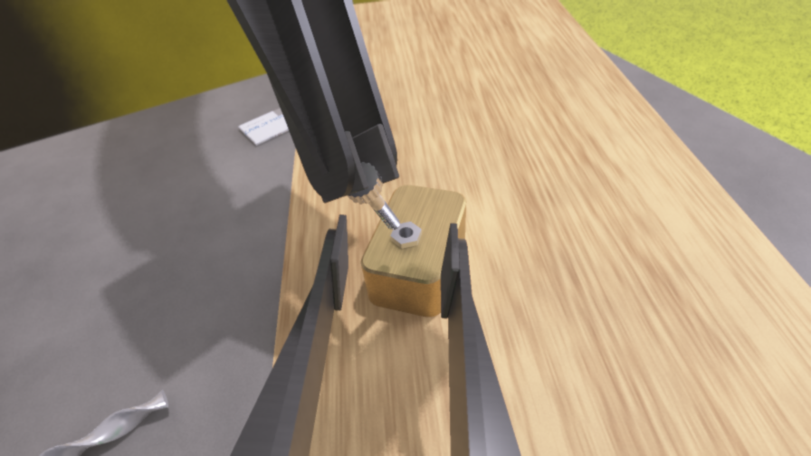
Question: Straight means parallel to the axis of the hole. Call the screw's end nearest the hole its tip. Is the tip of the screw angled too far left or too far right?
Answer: Too far right

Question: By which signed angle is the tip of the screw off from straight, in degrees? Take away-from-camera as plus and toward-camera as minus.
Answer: +20.9°

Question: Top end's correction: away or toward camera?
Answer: away

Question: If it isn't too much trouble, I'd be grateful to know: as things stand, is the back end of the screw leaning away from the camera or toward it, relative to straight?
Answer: Toward

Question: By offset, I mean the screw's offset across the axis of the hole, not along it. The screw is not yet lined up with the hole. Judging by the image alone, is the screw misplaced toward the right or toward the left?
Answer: Toward the left

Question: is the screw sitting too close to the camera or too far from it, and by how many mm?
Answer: too close to the camera, 12.0 mm

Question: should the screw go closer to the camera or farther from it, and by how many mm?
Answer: farther from the camera, 12.0 mm

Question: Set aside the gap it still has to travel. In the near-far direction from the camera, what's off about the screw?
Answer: It's too near the camera.
